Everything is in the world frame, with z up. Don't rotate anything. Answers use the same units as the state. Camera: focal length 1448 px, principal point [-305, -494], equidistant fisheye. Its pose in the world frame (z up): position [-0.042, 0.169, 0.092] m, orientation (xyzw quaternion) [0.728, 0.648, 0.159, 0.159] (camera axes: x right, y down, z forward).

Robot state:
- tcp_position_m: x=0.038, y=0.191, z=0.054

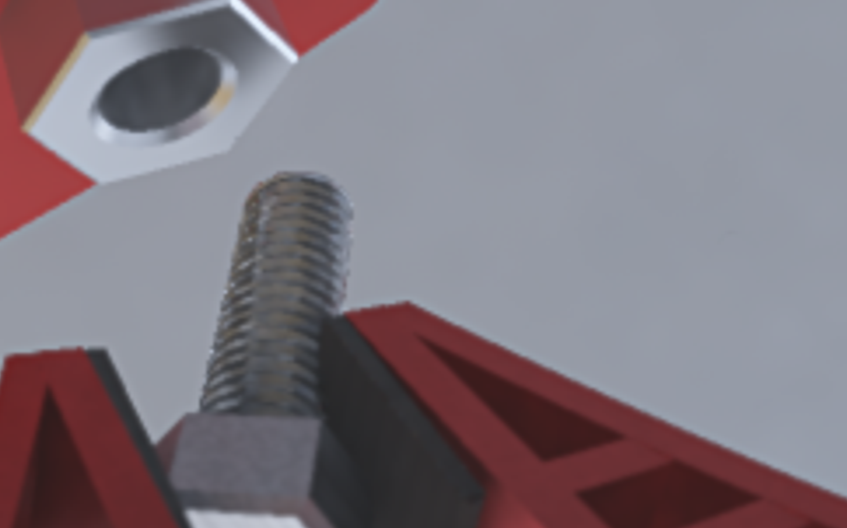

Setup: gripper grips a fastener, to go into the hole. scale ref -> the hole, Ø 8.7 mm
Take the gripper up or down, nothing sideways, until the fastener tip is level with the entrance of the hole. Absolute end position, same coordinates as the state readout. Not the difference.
x=0.038, y=0.191, z=0.047
